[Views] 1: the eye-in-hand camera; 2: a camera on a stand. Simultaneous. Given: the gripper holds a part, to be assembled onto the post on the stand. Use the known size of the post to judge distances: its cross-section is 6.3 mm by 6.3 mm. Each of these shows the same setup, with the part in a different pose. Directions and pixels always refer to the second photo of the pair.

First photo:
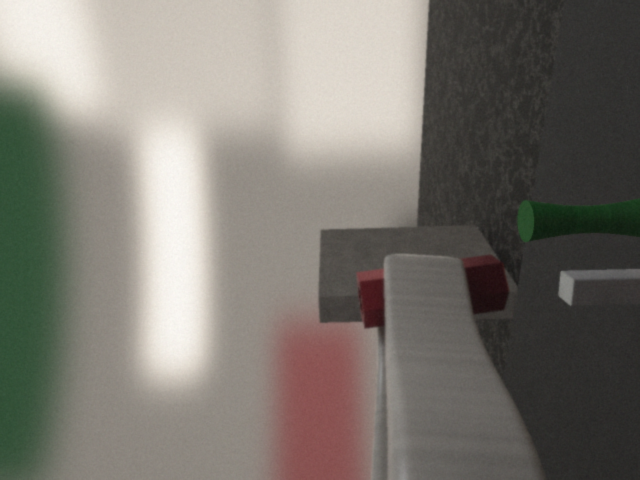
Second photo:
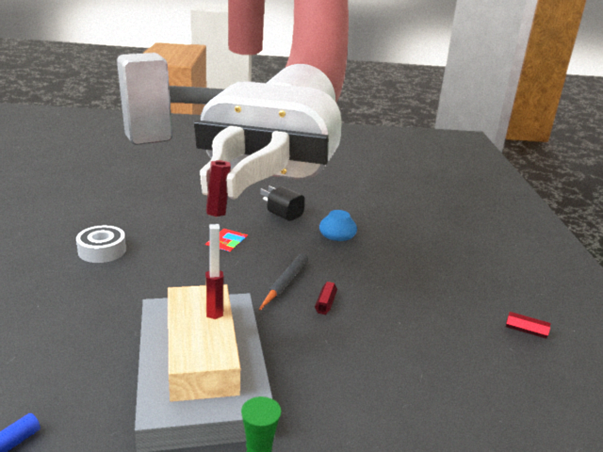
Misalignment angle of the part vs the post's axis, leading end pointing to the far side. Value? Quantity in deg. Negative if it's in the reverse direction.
-3
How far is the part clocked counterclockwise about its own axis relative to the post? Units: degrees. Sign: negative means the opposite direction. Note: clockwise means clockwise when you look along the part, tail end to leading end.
1
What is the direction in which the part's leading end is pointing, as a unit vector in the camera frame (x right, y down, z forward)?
[-0.15, 0.91, 0.40]

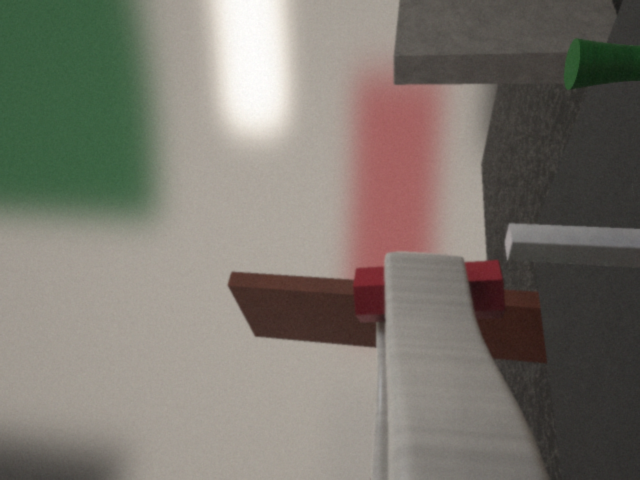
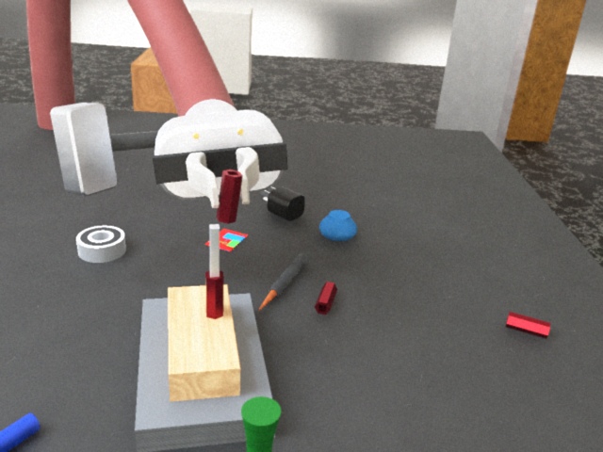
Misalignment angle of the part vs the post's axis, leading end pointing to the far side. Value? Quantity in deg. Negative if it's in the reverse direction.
-3
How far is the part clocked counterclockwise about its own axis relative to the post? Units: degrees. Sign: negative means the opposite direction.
8
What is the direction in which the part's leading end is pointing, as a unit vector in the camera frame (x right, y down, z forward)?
[-0.18, 0.90, 0.40]
